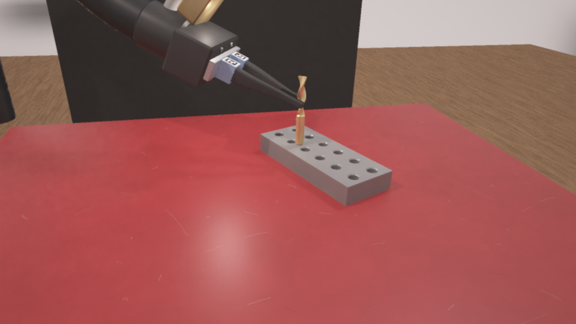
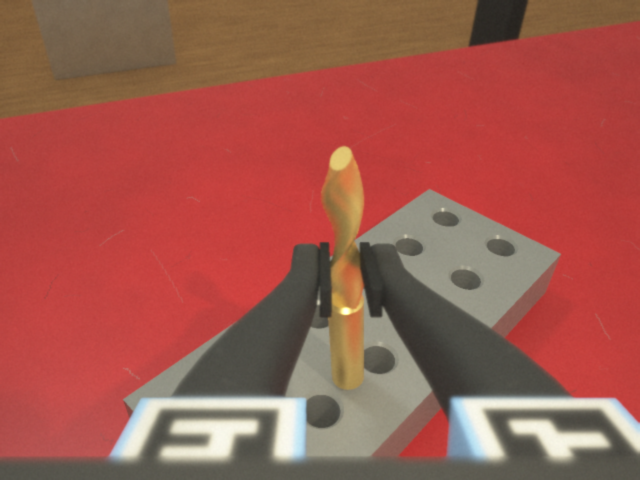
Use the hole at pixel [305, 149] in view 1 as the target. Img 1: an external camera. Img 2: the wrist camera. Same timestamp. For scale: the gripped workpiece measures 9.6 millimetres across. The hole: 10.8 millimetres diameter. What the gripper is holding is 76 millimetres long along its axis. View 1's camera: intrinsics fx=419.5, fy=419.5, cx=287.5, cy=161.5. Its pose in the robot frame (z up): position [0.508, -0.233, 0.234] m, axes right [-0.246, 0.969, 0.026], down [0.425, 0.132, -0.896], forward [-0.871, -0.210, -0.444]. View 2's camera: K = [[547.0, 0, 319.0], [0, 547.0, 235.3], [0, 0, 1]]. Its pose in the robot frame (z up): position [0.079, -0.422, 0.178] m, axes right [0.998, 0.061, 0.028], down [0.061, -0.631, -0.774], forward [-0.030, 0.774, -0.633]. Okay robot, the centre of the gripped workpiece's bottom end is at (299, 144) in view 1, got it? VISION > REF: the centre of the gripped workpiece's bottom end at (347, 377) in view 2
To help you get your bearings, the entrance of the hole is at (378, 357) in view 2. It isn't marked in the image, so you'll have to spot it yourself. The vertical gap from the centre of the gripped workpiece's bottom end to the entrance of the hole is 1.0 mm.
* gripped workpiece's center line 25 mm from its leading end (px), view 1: (300, 122)
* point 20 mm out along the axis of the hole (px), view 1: (306, 132)
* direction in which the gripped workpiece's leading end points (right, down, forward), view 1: [-0.04, 0.93, 0.37]
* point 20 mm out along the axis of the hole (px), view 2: (384, 313)
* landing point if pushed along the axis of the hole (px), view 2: (347, 380)
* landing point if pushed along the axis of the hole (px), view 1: (299, 144)

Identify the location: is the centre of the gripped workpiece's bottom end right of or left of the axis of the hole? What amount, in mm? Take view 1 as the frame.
7.1 mm left

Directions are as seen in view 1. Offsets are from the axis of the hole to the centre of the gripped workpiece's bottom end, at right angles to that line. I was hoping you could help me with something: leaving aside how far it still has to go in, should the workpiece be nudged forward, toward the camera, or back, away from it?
forward

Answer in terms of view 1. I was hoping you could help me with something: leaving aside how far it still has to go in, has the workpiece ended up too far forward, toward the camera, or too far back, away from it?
back

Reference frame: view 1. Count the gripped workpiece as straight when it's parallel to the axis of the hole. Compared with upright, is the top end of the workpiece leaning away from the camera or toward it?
away

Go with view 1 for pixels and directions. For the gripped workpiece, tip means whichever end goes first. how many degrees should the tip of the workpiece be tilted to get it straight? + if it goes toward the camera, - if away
-5°

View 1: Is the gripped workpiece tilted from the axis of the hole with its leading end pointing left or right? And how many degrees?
0°

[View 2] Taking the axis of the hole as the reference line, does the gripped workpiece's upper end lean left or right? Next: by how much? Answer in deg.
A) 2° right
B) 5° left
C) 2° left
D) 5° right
B

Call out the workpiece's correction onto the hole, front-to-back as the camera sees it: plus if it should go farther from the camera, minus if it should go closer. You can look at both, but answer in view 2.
+10.0 mm

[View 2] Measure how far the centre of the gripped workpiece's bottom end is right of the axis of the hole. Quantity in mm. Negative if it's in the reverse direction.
-8.2

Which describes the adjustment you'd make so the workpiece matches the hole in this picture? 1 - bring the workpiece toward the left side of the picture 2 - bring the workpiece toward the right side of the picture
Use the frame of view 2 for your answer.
2
